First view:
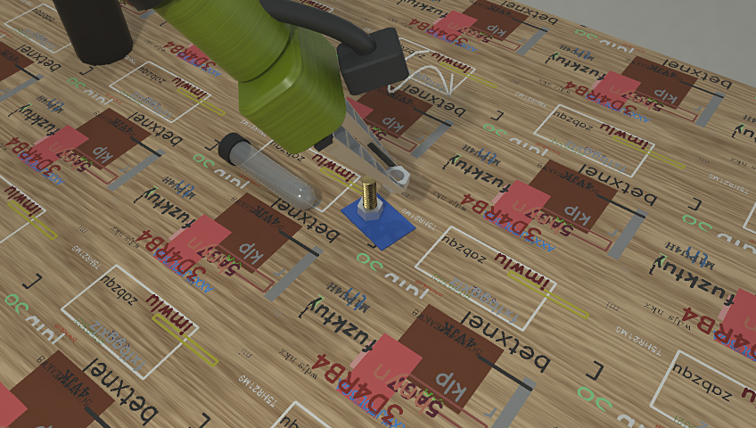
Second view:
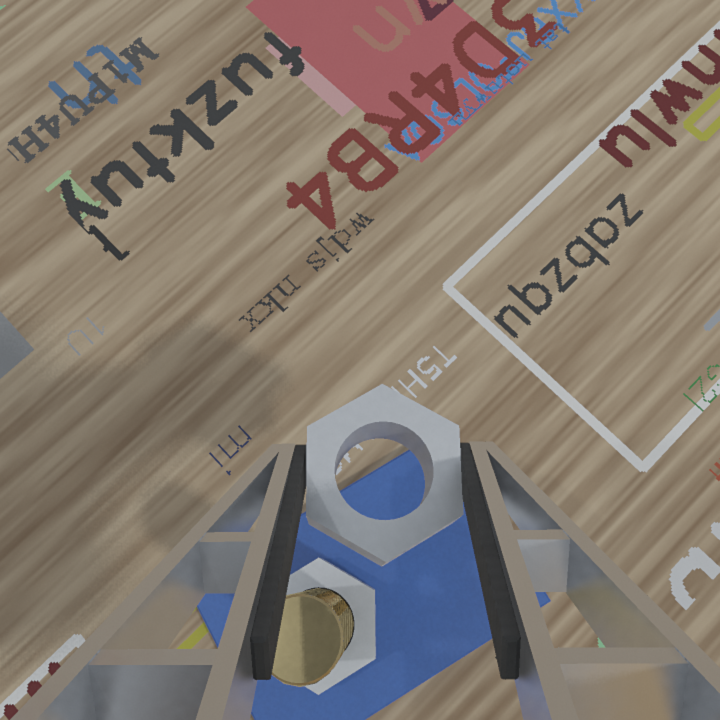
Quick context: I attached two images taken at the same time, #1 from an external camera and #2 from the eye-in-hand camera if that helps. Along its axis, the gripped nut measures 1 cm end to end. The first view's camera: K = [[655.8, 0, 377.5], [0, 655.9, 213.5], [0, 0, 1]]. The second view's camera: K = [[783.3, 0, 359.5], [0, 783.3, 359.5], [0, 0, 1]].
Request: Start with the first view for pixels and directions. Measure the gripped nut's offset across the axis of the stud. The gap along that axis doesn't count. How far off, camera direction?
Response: 8.0 mm too close to the camera.
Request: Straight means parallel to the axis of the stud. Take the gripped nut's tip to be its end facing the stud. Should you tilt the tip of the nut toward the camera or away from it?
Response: toward
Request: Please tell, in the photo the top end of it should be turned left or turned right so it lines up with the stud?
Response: left
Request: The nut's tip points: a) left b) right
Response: a
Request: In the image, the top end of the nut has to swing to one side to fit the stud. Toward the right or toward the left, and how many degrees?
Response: Toward the left, 3°
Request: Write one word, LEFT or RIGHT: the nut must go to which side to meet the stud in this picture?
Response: LEFT
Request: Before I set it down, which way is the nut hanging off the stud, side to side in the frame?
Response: Right
